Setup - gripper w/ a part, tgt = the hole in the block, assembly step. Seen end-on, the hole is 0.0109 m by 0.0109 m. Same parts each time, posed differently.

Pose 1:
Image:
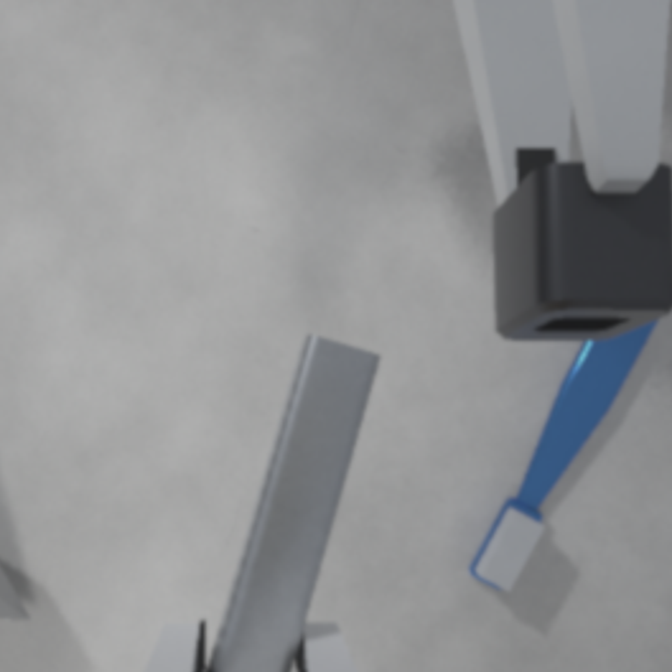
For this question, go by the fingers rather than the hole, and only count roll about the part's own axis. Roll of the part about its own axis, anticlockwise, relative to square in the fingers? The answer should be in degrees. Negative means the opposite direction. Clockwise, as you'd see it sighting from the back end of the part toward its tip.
-2.8
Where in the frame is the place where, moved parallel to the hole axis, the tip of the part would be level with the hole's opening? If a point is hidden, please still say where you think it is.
(340, 320)
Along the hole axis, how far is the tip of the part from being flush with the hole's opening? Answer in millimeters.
4 mm

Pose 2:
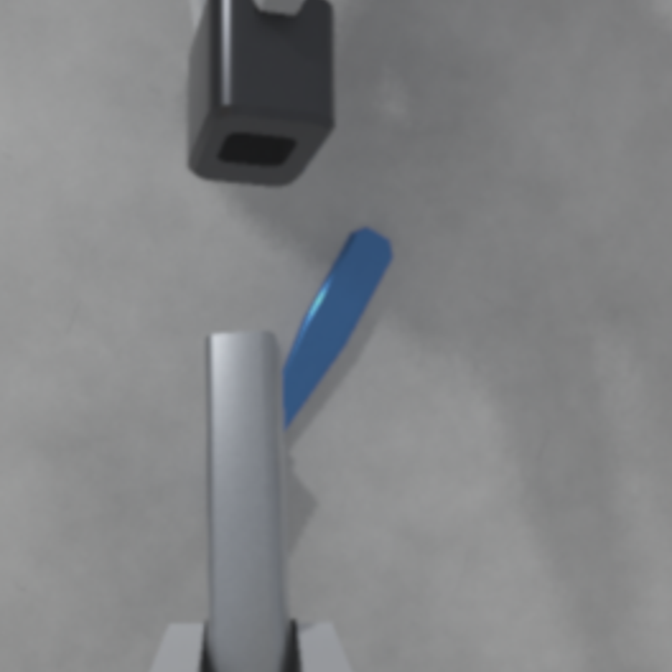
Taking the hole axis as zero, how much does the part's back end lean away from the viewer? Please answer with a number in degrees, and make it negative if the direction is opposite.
-8.4
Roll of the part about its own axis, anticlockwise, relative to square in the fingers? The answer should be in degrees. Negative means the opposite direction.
+9.1
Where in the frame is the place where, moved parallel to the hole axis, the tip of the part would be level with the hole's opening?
(243, 151)
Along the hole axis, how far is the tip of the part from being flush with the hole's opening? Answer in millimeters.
30 mm

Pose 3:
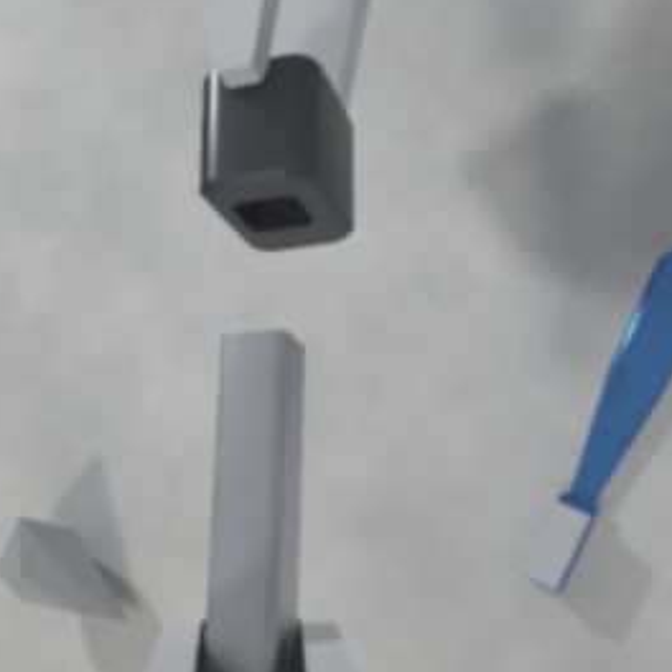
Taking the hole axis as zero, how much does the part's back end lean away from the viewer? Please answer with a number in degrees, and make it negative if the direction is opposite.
-0.4
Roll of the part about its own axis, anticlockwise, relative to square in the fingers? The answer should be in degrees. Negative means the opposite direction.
+22.6
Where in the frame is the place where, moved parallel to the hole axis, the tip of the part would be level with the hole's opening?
(266, 202)
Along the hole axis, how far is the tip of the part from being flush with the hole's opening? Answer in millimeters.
22 mm

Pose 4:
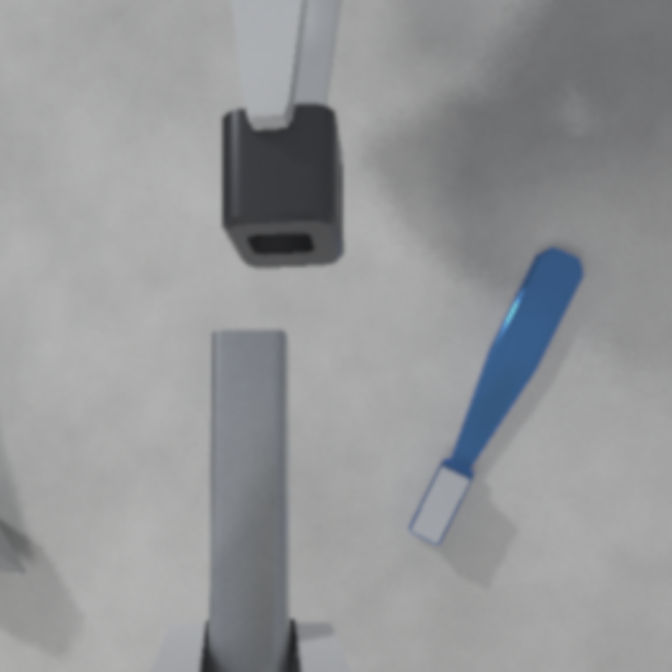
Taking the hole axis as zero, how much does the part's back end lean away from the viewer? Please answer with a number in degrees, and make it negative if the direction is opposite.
-0.1
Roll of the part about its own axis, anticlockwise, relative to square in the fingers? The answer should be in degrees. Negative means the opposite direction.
+5.8
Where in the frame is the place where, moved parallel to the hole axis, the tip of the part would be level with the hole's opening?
(250, 189)
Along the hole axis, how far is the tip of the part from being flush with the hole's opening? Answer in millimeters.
22 mm

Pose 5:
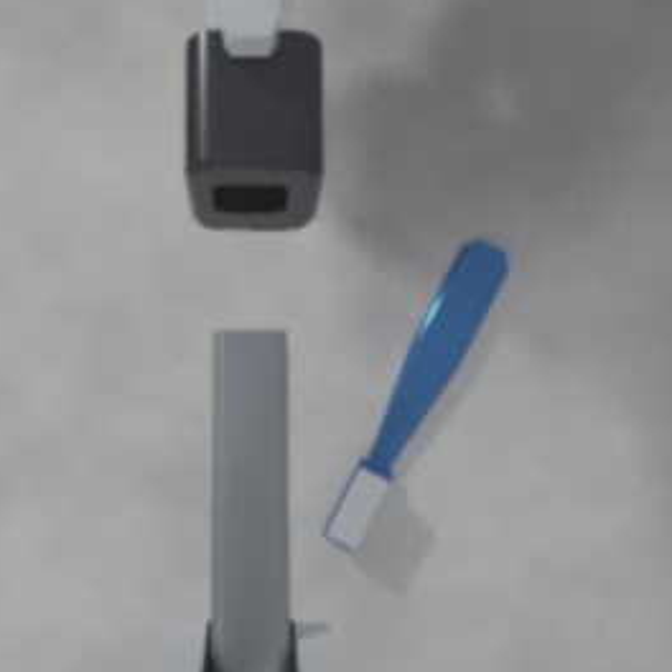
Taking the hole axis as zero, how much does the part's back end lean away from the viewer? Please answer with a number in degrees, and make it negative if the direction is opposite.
0.0
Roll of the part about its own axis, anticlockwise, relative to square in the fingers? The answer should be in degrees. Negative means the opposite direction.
0.0
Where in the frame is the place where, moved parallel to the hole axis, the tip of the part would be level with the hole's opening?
(250, 199)
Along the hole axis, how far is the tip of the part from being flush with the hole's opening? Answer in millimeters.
20 mm

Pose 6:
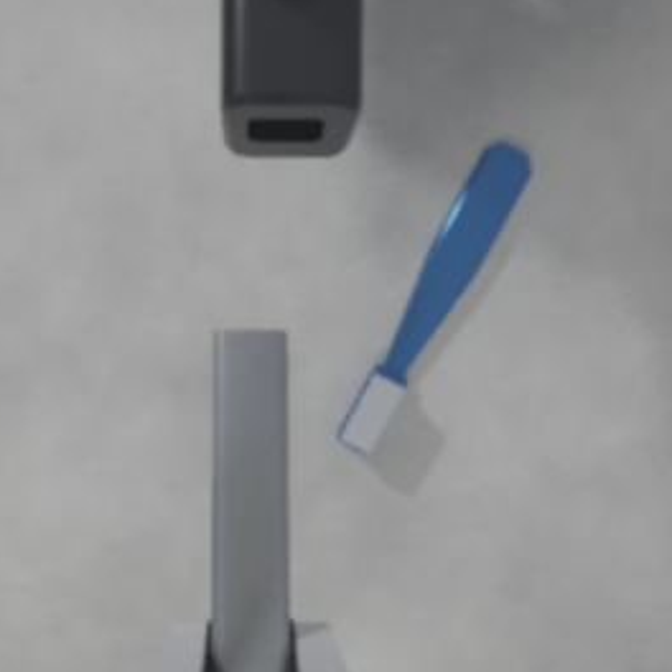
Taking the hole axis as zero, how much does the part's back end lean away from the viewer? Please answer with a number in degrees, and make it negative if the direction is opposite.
-7.9
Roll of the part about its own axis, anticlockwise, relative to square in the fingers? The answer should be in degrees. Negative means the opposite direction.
0.0
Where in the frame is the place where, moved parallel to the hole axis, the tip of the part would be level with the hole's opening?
(251, 128)
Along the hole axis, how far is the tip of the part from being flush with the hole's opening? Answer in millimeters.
29 mm

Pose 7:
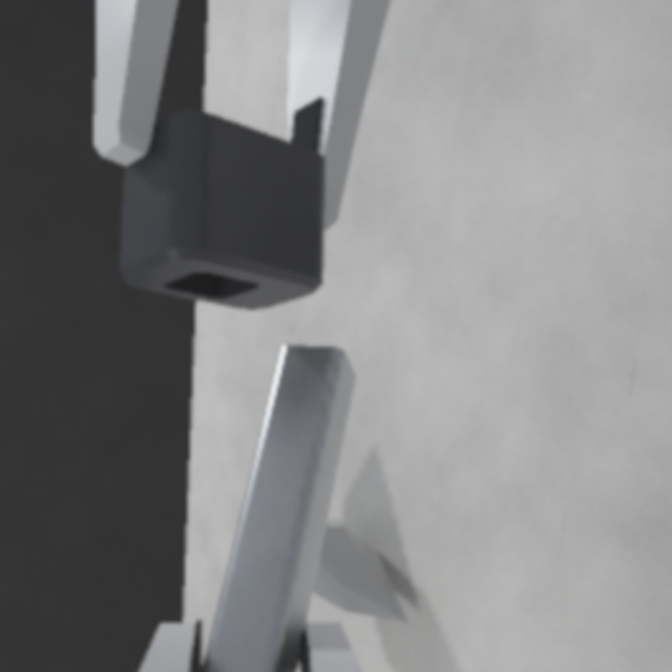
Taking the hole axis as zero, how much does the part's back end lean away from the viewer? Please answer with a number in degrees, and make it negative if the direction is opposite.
-16.8
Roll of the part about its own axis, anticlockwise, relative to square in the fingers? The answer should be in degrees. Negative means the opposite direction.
+19.8
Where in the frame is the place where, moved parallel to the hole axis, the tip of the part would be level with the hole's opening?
(319, 313)
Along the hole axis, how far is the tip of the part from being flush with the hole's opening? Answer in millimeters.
8 mm

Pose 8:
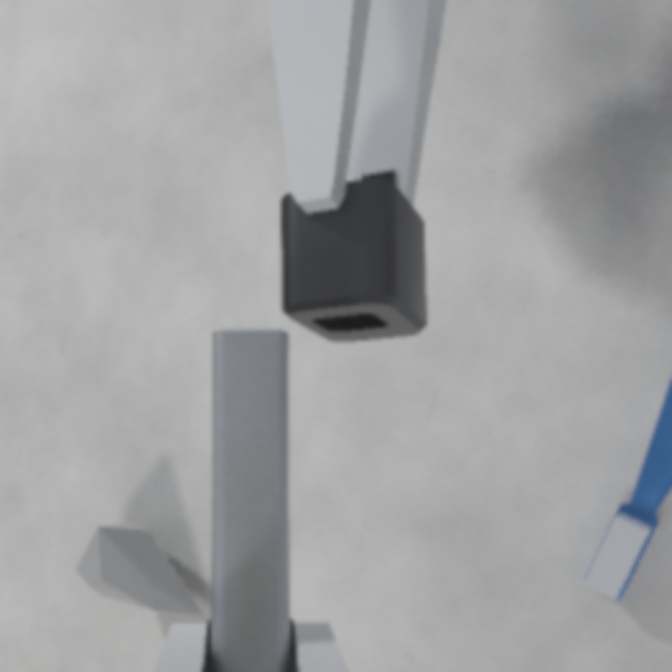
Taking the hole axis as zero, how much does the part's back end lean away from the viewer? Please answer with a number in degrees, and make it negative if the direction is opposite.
0.0
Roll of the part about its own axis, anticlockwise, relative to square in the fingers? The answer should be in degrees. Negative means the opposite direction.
0.0
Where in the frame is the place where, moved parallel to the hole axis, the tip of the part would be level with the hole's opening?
(250, 290)
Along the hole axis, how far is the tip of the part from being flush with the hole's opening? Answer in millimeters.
7 mm
